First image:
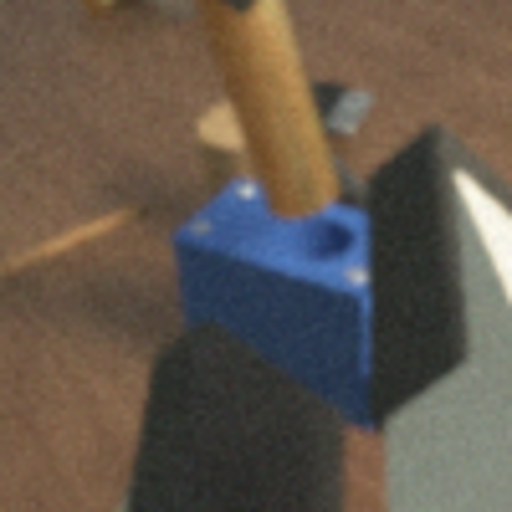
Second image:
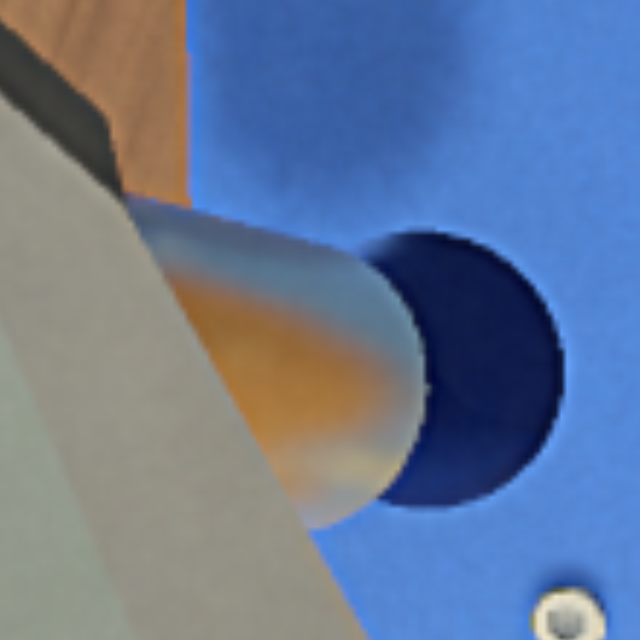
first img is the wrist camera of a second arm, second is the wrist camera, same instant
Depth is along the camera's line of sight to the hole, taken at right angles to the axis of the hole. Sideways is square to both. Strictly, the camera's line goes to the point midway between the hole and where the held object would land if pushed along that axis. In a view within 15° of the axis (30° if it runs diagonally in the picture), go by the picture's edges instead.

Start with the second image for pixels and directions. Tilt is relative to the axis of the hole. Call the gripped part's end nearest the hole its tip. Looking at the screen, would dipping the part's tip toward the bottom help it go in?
No
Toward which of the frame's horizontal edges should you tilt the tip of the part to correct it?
Toward the top edge
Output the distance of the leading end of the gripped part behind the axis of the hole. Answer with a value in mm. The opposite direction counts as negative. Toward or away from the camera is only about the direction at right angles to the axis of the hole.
3.9
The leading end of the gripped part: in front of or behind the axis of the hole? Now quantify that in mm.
3.9 mm behind
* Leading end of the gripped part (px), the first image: [304, 203]
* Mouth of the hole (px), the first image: [318, 239]
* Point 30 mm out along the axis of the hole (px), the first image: [311, 131]
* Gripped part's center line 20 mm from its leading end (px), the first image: [281, 131]
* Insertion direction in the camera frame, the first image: [0.02, 0.77, 0.64]
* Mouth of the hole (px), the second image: [419, 370]
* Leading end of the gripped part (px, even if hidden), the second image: [296, 387]
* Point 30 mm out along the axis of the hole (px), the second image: [286, 431]
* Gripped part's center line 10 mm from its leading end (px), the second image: [227, 377]
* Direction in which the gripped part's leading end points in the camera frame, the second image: [0.58, 0.07, 0.81]
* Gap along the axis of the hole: 12.9 mm
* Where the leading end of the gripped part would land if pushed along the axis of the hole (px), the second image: [352, 365]
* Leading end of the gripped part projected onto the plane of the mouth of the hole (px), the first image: [308, 248]
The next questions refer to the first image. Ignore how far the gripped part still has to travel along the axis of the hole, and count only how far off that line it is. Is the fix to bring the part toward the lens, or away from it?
Away from the lens, 3.5 mm.
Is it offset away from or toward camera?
Toward
